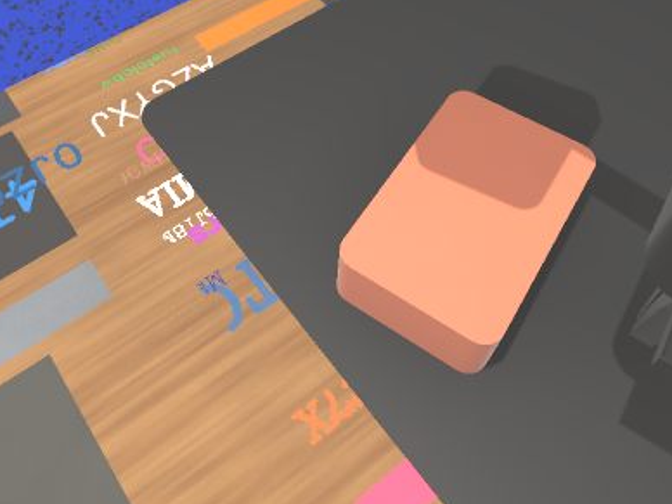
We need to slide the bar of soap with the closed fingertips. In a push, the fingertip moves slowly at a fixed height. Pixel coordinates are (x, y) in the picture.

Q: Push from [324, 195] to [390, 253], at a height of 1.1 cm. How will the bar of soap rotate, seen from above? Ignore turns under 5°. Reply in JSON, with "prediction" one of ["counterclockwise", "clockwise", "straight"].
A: {"prediction": "counterclockwise"}
